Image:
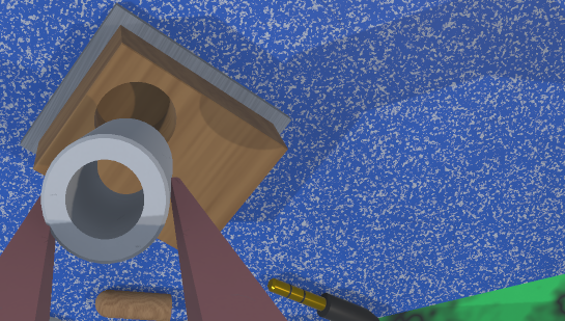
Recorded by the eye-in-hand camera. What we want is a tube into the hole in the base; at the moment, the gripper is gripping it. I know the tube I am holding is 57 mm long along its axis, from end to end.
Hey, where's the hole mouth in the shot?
(135, 120)

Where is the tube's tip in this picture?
(125, 165)

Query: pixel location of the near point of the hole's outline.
(132, 82)

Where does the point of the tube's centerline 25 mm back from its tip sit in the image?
(118, 177)

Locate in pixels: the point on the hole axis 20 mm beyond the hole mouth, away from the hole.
(138, 144)

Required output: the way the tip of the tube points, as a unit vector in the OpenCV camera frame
[0.04, 0.01, 1.00]

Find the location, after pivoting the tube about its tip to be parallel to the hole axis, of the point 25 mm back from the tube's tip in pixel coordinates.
(128, 207)

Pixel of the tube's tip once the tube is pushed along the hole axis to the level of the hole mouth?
(122, 121)

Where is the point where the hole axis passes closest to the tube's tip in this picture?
(140, 164)

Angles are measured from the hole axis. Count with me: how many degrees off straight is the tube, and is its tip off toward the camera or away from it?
20.8 degrees, away from the camera.

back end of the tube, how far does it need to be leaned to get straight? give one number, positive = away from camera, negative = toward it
+20.8°

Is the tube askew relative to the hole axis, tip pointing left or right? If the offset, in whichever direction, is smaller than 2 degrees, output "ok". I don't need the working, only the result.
Right

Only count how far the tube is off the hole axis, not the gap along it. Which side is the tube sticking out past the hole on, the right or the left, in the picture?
left
